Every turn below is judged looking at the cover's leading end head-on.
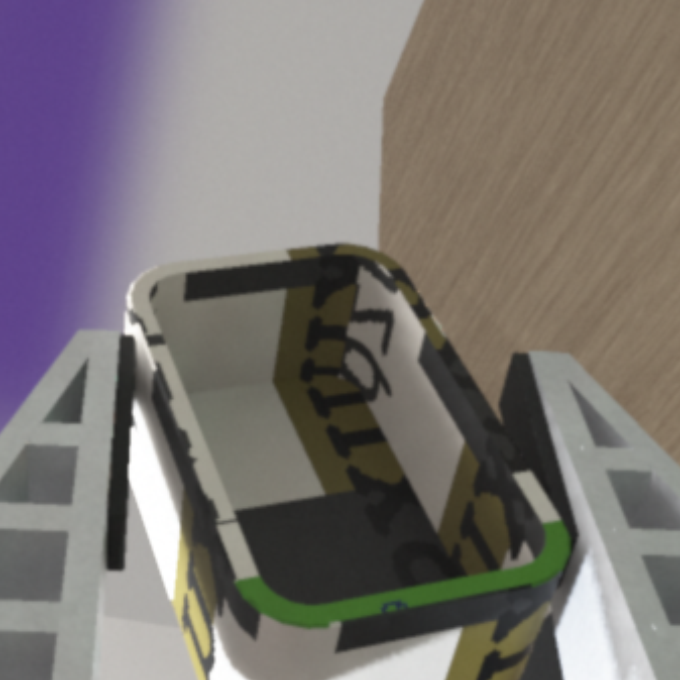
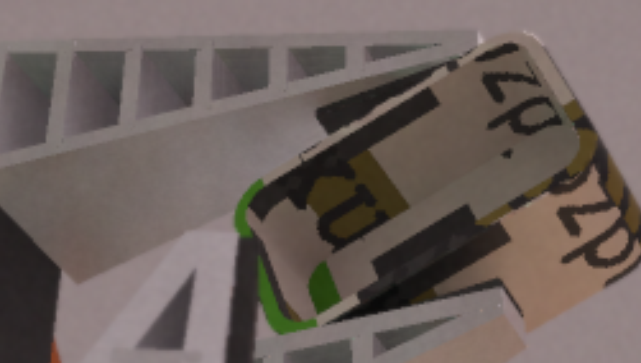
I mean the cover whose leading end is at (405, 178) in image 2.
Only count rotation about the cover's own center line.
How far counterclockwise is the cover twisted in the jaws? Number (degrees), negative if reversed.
16
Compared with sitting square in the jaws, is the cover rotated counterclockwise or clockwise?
Counterclockwise
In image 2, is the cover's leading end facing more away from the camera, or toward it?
Toward
